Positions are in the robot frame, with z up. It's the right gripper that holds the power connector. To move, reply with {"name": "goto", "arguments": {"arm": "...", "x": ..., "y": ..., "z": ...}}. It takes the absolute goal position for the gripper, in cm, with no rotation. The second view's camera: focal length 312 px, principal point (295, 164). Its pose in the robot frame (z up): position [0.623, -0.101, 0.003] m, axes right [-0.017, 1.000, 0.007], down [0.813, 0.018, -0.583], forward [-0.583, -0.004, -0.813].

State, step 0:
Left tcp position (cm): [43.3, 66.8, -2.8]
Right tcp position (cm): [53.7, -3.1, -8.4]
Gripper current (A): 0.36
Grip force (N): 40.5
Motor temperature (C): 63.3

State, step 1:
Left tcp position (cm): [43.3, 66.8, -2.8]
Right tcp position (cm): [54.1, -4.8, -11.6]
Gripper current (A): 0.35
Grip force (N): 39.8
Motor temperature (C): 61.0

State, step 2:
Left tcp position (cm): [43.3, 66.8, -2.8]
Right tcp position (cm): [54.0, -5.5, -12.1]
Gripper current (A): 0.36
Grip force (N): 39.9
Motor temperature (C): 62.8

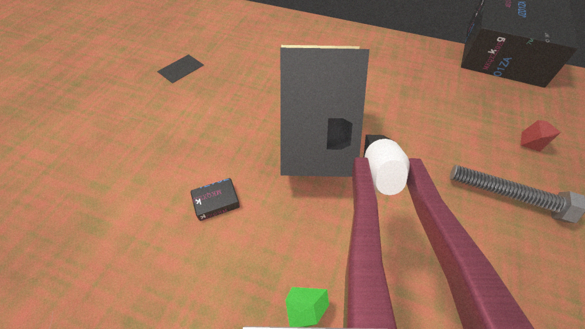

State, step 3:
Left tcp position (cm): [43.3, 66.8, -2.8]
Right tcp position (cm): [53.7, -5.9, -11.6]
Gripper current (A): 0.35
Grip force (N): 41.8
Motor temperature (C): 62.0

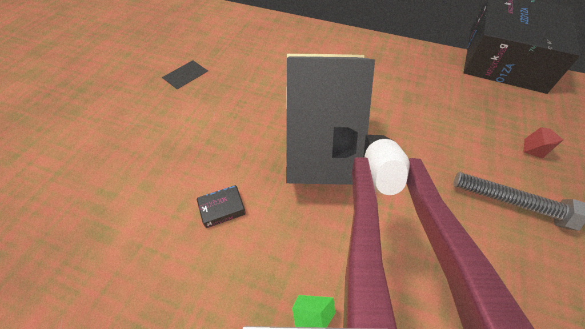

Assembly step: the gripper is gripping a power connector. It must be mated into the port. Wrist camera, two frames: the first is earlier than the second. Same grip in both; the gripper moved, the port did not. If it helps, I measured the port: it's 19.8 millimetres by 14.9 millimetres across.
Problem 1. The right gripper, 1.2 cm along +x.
{"name": "goto", "arguments": {"arm": "right", "x": 54.9, "y": -5.9, "z": -11.6}}
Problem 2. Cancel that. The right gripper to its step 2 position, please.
{"name": "goto", "arguments": {"arm": "right", "x": 54.0, "y": -5.5, "z": -12.1}}
